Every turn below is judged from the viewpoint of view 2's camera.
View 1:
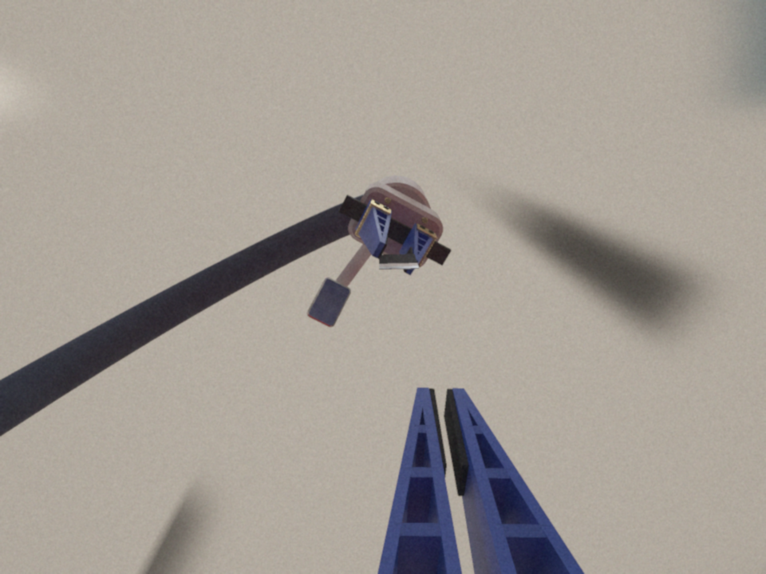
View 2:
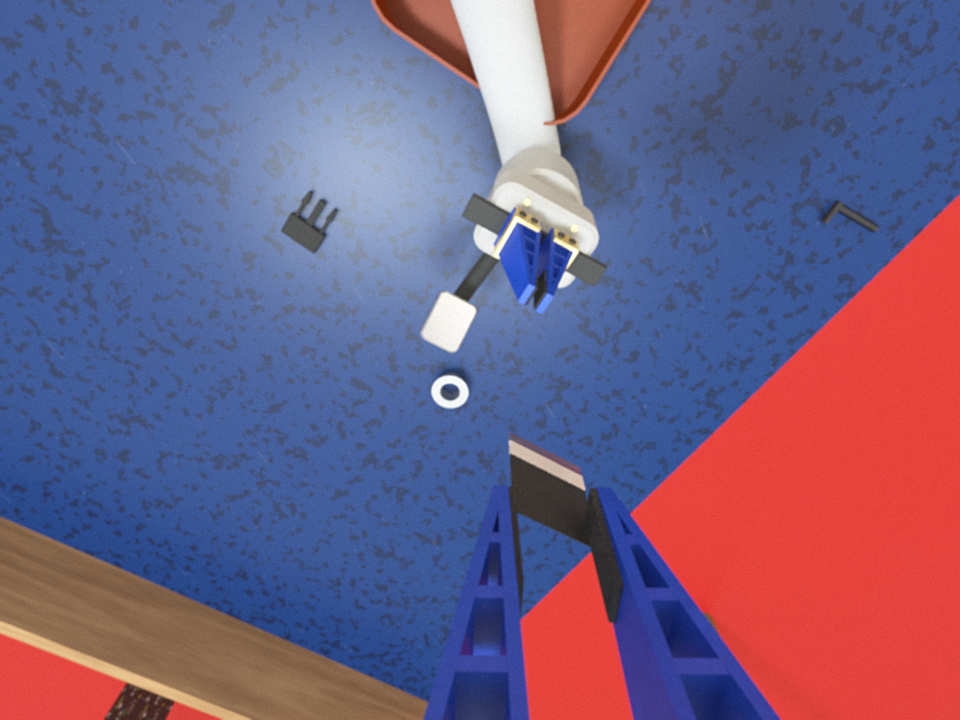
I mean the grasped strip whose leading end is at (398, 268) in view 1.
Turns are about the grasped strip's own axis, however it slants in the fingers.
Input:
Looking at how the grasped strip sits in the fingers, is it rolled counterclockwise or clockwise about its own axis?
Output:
Clockwise
